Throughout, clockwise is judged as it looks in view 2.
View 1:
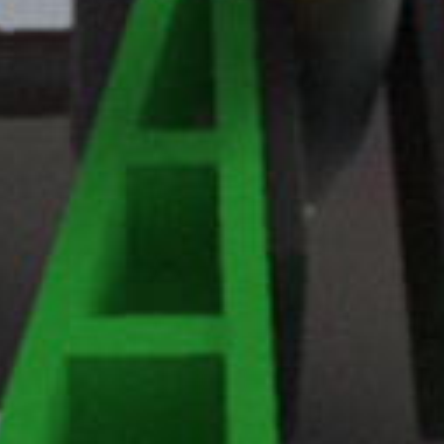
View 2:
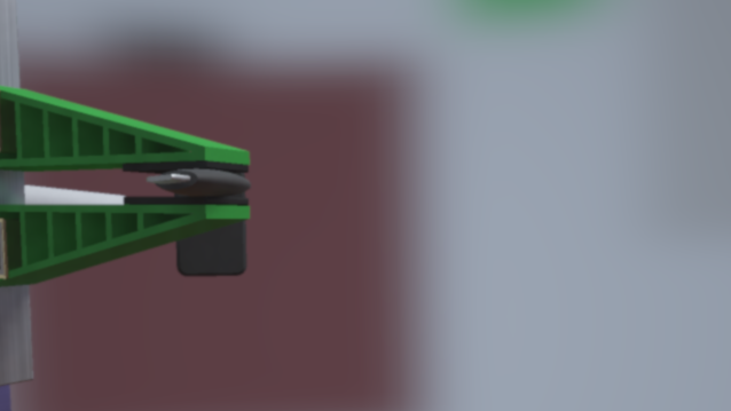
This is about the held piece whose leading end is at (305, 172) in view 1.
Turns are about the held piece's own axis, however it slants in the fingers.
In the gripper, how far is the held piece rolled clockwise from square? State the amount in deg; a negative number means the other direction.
-6
